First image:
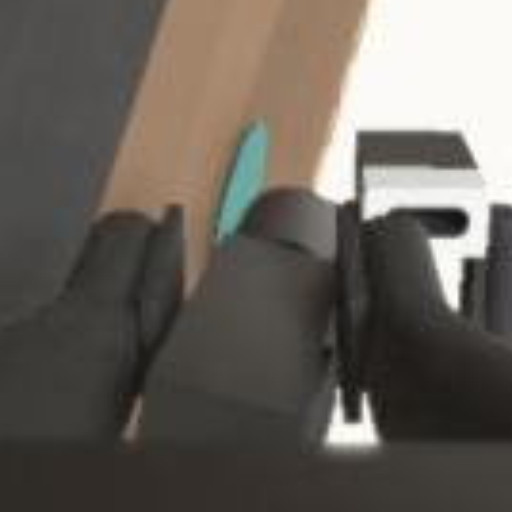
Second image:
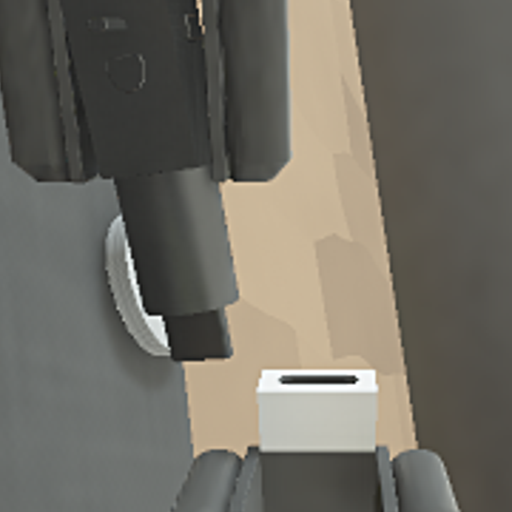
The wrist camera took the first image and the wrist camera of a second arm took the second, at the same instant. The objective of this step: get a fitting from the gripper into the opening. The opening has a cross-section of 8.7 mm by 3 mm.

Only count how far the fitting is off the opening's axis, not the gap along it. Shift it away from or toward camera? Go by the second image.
Toward
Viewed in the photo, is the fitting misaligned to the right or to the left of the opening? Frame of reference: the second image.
Left
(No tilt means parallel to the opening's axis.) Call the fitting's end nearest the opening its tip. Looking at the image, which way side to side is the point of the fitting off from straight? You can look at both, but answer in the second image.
Right
